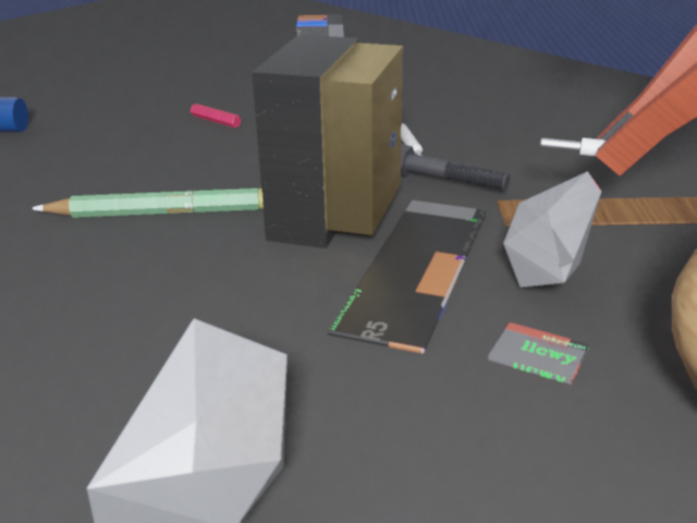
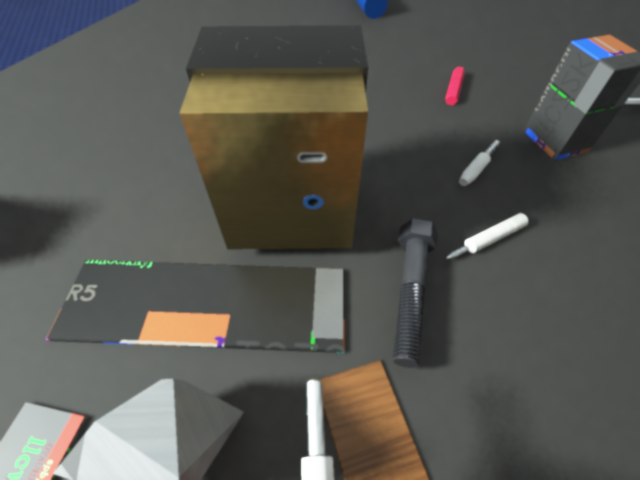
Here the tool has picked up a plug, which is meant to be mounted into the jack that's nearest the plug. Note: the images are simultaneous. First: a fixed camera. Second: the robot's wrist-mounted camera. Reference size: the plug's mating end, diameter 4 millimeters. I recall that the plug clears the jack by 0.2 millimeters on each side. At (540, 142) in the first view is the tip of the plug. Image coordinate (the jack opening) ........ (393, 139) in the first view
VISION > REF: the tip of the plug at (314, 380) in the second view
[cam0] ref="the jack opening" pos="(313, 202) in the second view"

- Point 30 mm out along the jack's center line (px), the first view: (455, 144)
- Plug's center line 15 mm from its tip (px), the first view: (574, 145)
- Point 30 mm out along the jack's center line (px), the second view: (313, 267)
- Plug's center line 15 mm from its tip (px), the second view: (316, 444)
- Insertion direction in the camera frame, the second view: [-0.02, -0.80, 0.59]
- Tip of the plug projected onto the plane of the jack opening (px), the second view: (313, 193)
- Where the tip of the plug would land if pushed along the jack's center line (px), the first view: (393, 129)
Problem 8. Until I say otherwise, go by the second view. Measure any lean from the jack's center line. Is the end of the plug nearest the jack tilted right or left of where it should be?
left
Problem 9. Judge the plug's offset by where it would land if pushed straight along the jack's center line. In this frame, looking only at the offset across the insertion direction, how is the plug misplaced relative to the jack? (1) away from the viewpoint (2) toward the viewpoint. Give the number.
2
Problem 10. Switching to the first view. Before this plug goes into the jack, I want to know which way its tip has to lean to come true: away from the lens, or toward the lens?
Away from the lens
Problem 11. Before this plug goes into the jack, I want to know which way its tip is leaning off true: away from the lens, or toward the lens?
Toward the lens
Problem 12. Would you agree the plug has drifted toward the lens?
Yes
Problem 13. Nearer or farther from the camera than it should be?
nearer
